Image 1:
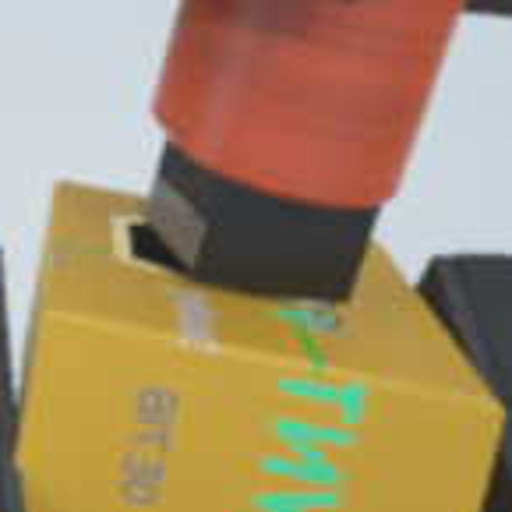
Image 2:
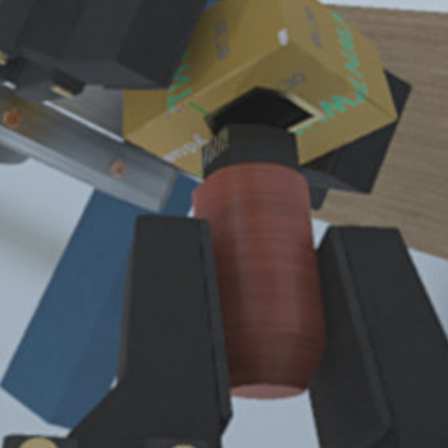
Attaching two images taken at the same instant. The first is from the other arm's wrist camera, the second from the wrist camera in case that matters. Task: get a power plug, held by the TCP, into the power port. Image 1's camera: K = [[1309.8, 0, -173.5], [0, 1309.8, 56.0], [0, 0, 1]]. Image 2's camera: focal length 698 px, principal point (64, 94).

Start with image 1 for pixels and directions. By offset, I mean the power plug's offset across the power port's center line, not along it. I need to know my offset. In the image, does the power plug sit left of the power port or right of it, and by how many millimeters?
Right of it, 2.1 mm

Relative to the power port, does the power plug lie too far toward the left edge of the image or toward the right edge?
It lies too far toward the right edge.

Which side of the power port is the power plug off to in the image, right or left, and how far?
Right, 2.1 mm

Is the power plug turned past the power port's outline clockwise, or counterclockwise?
counterclockwise

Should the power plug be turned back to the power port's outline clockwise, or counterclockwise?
clockwise

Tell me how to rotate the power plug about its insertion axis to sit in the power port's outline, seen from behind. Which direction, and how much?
Clockwise, 21.2 degrees

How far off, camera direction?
3.8 mm too close to the camera.

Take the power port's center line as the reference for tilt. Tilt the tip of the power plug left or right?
Right

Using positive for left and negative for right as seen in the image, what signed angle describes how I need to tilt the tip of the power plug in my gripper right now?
-4.4°

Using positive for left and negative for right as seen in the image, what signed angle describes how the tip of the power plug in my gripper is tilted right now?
4.4°

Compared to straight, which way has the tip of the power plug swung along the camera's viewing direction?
Away from the camera

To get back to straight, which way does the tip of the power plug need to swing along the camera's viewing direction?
Toward the camera

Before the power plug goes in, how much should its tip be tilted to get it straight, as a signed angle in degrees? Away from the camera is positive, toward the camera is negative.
-4.9°
